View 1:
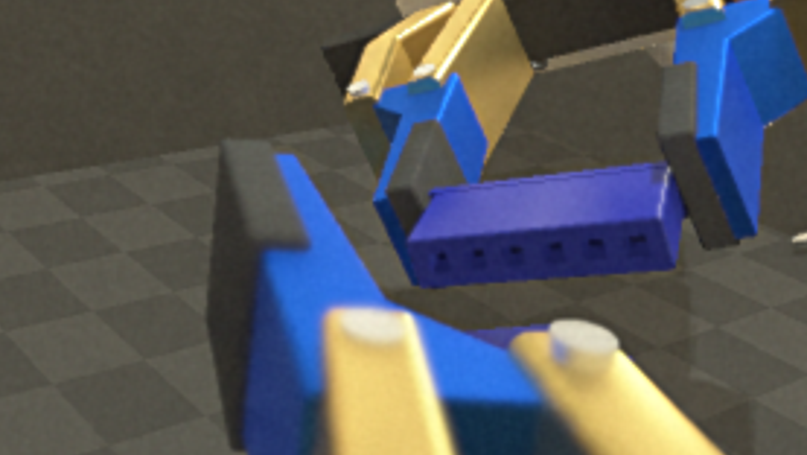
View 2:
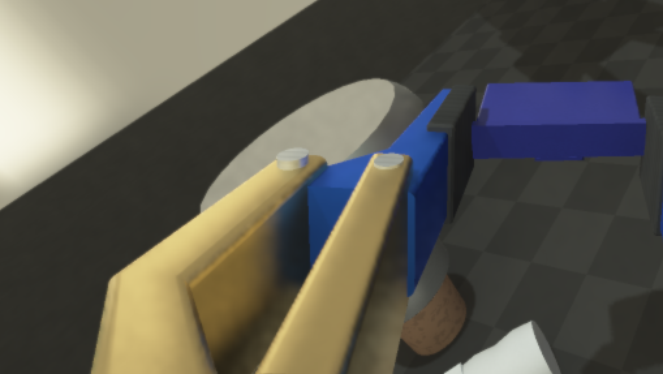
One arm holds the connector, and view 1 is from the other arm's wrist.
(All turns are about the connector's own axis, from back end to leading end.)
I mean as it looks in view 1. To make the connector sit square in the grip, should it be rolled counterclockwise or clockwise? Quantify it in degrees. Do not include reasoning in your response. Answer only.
Counterclockwise, 4.5 deg
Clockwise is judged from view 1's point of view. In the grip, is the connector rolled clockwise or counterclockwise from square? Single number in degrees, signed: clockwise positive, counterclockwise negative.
4.5
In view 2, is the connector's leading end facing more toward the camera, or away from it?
Away
